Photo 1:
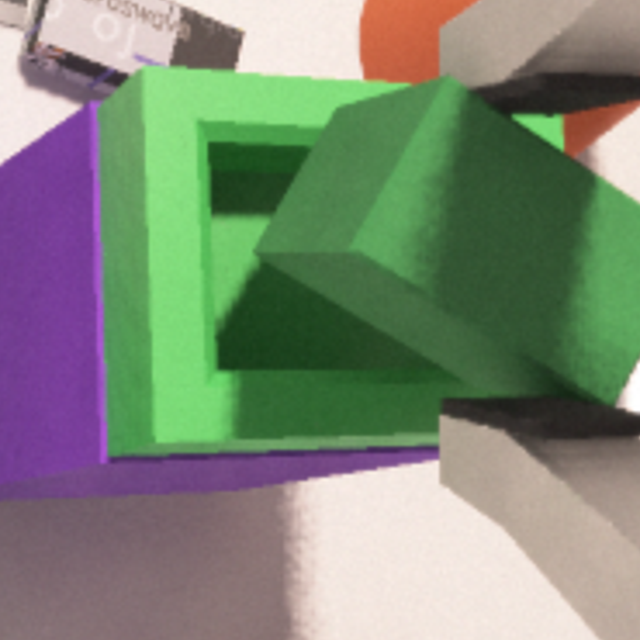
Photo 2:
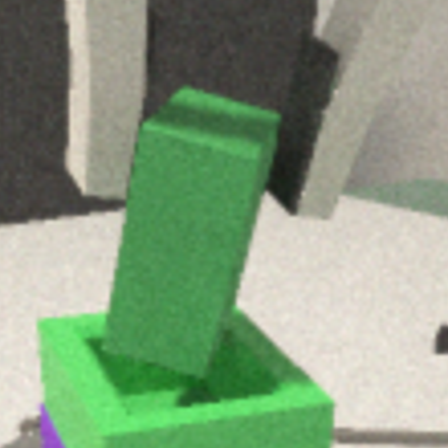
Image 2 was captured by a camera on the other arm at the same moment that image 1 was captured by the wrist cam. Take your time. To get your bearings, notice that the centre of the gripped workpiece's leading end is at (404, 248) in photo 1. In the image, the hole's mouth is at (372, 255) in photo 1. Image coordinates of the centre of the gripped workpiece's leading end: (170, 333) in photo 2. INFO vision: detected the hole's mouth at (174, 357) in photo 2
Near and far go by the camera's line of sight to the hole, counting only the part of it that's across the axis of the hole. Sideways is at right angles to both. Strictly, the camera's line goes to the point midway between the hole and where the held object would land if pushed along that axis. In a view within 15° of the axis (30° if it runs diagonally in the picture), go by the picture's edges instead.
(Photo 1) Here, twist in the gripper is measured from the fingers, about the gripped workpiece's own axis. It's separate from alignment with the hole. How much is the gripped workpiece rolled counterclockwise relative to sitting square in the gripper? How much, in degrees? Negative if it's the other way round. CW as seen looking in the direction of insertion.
-31
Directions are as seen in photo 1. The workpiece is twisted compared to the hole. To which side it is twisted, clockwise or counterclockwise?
Clockwise
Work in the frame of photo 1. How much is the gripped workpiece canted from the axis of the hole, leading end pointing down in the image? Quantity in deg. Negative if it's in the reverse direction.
-7
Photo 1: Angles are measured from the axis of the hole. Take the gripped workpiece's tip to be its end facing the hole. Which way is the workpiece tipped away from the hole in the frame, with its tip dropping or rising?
rising
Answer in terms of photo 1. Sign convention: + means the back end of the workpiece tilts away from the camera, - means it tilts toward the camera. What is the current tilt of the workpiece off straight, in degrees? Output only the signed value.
-10
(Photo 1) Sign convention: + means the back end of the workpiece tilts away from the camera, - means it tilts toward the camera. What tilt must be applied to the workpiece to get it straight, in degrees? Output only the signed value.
+10
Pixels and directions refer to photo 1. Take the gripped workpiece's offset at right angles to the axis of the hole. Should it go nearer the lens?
Yes
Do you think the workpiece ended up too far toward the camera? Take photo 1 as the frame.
No
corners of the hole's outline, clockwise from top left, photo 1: (212, 137), (508, 152), (523, 365), (222, 369)
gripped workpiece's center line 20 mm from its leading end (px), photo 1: (460, 248)
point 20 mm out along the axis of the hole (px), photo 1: (444, 223)
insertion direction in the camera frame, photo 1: [-0.46, 0.17, 0.87]
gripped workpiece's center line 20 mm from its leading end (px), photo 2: (191, 235)
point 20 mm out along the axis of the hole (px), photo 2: (174, 257)
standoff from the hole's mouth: 4.2 mm
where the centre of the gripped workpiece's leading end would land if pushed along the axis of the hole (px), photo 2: (170, 352)
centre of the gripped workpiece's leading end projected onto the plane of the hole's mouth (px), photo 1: (390, 254)
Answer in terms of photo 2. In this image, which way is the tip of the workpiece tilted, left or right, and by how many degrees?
Left, 12 degrees
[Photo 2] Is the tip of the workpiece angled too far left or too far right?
Too far left
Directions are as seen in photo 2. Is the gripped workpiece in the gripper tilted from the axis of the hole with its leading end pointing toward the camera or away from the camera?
away
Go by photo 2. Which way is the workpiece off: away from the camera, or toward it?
away
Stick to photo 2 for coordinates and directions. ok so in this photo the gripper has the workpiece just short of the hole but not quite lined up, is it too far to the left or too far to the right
too far to the left
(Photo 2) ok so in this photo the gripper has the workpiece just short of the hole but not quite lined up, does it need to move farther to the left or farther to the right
farther to the right
